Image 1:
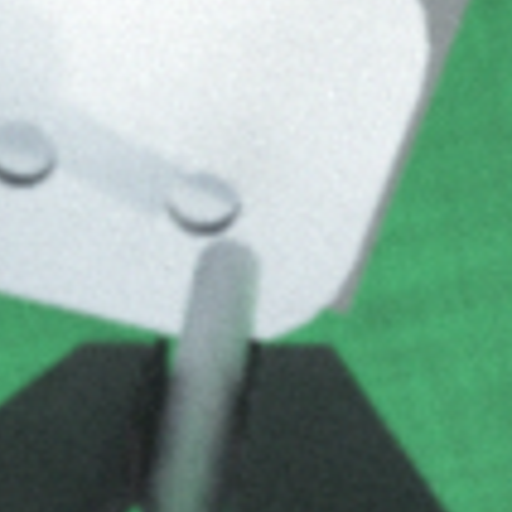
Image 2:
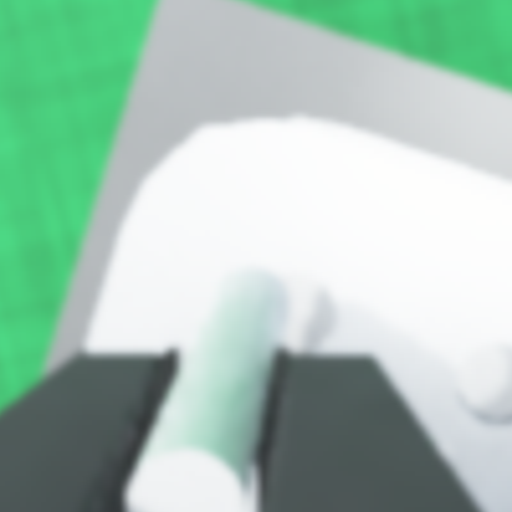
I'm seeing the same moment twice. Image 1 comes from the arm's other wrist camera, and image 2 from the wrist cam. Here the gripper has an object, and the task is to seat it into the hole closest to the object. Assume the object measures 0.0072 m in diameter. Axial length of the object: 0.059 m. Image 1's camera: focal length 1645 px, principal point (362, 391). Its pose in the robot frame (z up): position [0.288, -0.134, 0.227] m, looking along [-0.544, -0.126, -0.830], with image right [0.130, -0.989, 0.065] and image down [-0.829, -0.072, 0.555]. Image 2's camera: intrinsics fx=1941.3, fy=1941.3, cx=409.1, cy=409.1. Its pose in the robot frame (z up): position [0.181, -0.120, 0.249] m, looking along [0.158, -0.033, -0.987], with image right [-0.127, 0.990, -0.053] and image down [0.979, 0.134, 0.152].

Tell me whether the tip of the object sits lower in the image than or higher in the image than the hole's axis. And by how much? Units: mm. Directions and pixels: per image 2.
higher, 2.0 mm
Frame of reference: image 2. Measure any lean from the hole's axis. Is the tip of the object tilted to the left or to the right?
The tip is tilted to the left.
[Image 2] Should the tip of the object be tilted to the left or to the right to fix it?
The tip should be tilted to the right.
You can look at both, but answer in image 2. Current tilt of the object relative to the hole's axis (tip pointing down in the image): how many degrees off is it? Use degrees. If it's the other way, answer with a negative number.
-7
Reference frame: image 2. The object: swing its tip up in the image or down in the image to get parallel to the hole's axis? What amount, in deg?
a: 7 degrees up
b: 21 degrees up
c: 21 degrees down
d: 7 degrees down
d
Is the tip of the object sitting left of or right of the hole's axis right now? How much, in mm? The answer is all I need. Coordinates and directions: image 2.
left, 2.7 mm
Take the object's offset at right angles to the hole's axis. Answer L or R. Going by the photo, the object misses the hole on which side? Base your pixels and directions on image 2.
L
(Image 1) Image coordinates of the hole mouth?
(203, 205)
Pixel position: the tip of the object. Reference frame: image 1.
(228, 269)
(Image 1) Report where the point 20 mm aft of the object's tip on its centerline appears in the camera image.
(214, 351)
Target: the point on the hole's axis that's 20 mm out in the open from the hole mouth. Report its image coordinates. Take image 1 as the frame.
(200, 296)
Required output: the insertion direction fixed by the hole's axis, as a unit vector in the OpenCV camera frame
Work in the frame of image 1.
[-0.07, -0.55, 0.83]
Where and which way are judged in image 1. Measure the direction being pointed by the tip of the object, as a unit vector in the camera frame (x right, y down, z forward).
[0.00, -0.45, 0.89]
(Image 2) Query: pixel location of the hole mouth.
(296, 313)
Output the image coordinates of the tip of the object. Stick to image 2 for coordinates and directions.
(252, 303)
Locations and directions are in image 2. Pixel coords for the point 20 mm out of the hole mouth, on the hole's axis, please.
(270, 337)
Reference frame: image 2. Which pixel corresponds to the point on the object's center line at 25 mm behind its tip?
(230, 371)
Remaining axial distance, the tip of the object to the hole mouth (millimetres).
11.1 mm
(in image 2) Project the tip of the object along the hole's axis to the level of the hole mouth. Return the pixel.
(268, 292)
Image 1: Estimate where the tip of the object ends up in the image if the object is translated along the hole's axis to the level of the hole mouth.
(228, 220)
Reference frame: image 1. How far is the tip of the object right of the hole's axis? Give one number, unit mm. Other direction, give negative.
2.8
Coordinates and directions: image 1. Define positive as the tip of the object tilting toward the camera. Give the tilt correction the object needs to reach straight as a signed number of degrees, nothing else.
6
